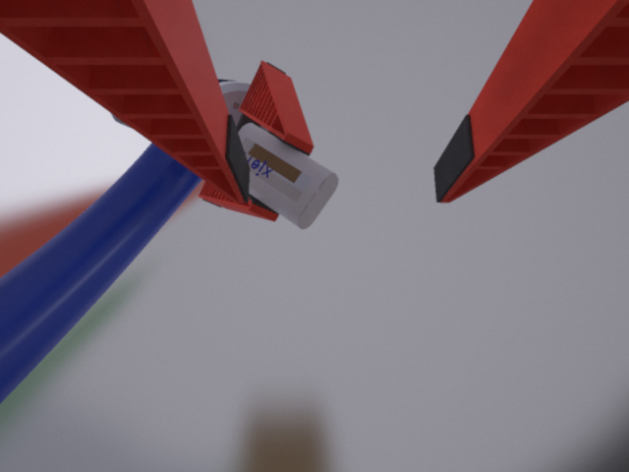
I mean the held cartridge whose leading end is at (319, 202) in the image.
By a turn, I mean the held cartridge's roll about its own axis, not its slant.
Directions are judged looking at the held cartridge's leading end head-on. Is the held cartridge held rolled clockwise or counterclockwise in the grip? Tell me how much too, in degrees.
13 deg clockwise
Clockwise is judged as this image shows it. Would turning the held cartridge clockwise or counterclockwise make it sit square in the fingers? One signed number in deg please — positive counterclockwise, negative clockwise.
+13
